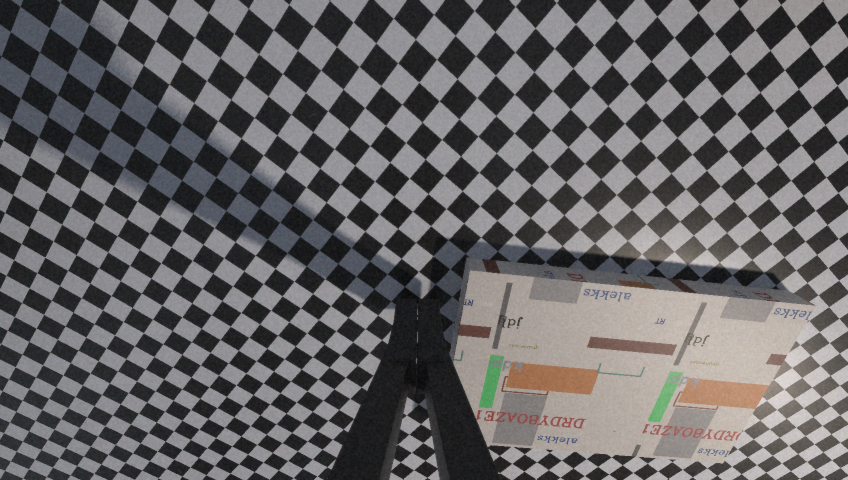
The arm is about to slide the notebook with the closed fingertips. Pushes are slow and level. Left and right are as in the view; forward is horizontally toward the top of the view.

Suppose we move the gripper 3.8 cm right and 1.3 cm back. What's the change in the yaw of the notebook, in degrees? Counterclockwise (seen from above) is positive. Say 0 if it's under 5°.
0

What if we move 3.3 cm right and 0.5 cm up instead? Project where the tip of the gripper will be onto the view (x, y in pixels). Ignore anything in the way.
[495, 319]
